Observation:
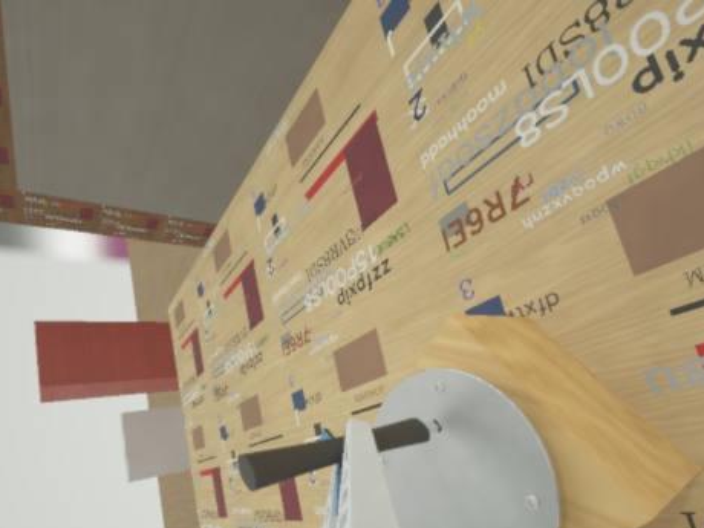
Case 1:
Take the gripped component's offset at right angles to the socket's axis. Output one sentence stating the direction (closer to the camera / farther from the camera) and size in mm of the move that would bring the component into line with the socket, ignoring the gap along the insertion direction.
Move it 2 mm farther from the camera.
